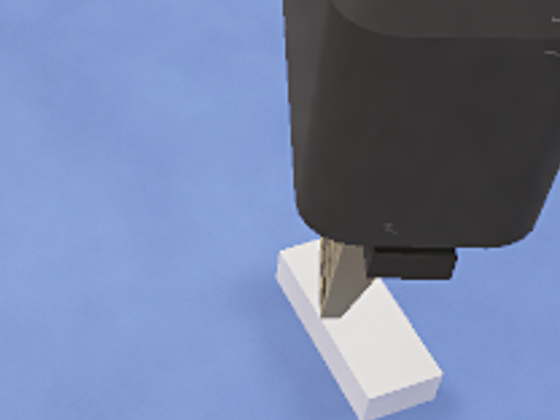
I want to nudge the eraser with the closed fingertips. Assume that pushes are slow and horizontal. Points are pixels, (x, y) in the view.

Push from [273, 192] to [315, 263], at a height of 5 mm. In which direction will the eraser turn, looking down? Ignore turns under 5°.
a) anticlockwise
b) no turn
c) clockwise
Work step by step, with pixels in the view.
In the view, it goes mostly down.
The center of mass is at [354, 323].
The push's line passes through the center of mass.
Pushing down, through the center of mass, slides it with almost no turn.
Answer: b
